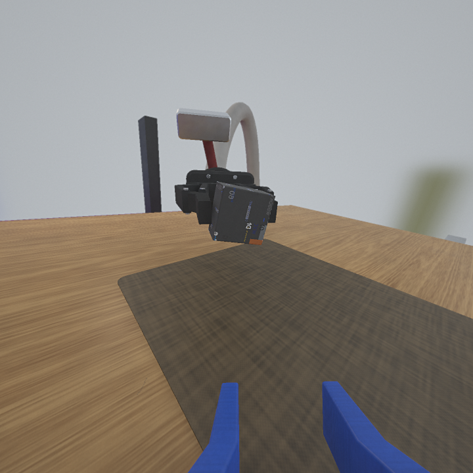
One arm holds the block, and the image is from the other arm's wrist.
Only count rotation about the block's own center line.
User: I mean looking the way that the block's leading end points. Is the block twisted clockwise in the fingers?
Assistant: no

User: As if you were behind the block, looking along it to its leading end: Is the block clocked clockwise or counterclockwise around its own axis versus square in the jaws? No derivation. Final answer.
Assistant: counterclockwise

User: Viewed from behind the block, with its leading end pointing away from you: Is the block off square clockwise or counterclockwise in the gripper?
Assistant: counterclockwise
